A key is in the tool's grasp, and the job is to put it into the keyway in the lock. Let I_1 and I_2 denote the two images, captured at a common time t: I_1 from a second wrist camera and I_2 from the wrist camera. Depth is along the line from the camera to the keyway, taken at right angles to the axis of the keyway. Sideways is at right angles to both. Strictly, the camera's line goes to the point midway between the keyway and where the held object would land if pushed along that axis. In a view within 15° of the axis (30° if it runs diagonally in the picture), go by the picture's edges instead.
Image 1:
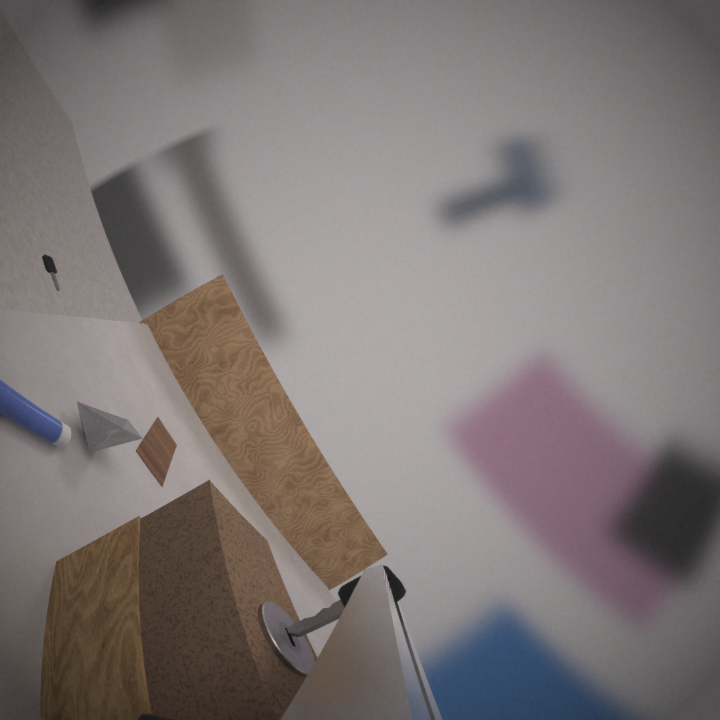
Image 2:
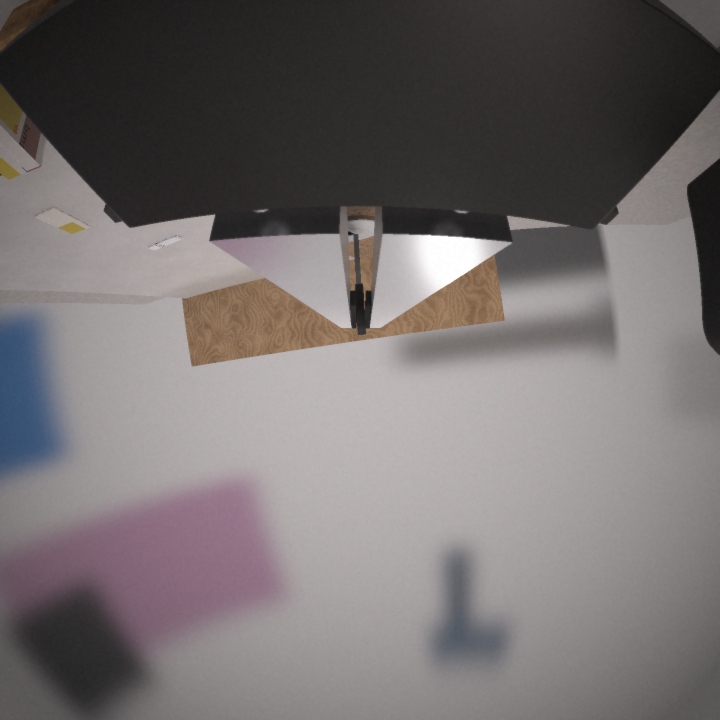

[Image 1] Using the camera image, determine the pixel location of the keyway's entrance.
(290, 637)

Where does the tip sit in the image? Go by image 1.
(289, 632)

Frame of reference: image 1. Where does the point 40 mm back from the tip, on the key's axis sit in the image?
(392, 579)

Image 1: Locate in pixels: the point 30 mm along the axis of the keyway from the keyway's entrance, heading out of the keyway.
(363, 597)

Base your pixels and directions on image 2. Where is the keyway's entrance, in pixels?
(348, 233)

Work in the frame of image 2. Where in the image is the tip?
(355, 234)

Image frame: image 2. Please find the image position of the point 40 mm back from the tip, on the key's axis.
(361, 330)

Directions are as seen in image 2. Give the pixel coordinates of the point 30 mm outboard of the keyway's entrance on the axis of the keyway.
(358, 302)

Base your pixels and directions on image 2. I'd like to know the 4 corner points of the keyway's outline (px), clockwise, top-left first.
(340, 232), (346, 230), (355, 233), (349, 235)

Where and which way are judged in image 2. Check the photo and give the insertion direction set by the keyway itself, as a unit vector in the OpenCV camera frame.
[-0.15, -0.99, -0.08]

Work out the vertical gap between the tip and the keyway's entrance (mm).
1.6 mm

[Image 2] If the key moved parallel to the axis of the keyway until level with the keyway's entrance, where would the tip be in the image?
(355, 231)

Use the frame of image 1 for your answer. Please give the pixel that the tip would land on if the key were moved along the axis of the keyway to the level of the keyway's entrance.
(285, 634)

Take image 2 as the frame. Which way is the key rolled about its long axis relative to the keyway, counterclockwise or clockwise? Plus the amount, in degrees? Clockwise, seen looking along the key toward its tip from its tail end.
clockwise, 27°

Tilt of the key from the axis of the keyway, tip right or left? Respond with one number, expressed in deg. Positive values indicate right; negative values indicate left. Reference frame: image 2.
5

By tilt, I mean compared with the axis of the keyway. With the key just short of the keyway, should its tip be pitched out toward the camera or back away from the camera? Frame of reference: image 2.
Back away from the camera

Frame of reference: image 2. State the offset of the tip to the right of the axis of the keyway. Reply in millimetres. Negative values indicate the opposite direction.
3.0
